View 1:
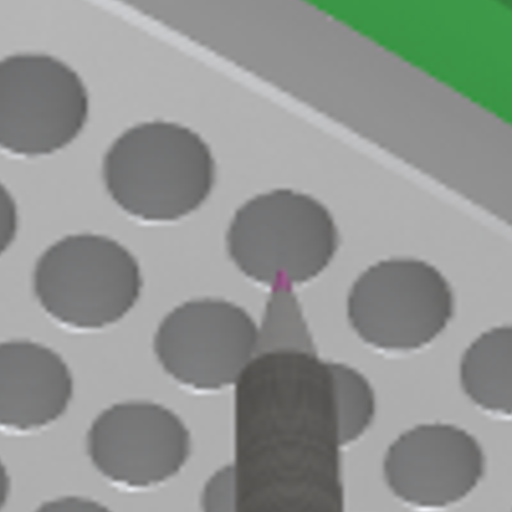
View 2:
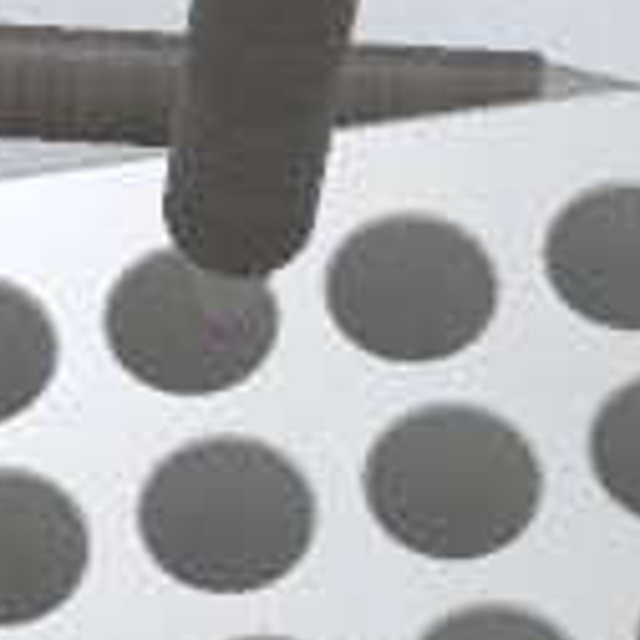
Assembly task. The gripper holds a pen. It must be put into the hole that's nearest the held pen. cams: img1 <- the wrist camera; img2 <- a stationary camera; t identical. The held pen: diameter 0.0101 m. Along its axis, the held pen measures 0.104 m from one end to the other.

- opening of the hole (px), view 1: (282, 241)
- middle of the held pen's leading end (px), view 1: (281, 273)
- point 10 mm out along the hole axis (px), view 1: (285, 283)
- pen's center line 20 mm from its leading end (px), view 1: (285, 388)
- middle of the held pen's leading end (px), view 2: (218, 334)
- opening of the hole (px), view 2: (191, 318)
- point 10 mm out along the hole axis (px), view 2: (187, 241)
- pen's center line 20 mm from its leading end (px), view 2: (239, 210)
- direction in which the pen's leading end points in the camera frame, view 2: [-0.03, 0.52, 0.85]
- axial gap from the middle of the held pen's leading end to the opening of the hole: 2 mm
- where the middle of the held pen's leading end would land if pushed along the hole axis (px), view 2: (218, 347)
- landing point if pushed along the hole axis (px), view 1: (281, 266)

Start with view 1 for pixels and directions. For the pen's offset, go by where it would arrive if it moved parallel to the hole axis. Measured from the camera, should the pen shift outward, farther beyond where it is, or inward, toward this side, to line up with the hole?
Inward

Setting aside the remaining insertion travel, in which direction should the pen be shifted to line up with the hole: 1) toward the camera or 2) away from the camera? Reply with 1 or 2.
1

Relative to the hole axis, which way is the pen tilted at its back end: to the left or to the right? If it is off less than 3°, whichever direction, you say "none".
none

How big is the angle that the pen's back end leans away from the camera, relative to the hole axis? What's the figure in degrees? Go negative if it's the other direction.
9

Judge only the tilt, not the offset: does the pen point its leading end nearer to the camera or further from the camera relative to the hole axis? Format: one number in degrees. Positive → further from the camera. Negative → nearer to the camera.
-9

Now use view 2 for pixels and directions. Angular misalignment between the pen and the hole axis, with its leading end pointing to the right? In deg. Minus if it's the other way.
-5

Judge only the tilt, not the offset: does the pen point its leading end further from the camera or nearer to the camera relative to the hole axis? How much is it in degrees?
7° further

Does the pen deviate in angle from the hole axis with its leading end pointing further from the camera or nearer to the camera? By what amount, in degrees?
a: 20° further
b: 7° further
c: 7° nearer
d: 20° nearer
b

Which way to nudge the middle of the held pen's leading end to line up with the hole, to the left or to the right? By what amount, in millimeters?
2 mm left
